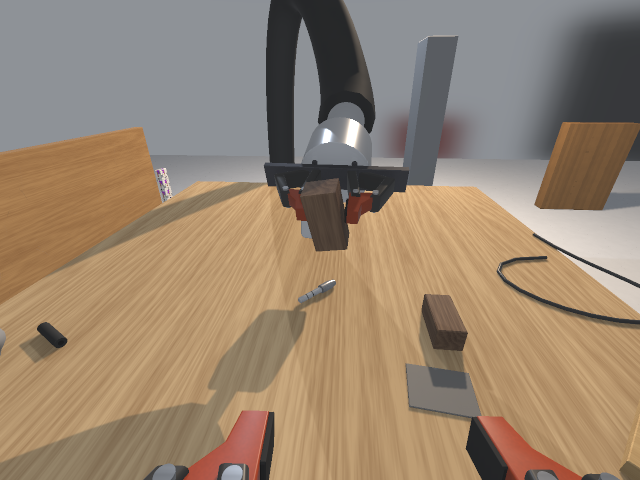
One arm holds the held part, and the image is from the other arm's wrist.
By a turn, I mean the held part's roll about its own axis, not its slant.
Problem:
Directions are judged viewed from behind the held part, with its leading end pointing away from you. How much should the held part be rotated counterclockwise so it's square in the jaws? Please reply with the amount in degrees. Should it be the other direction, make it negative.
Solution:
10.5
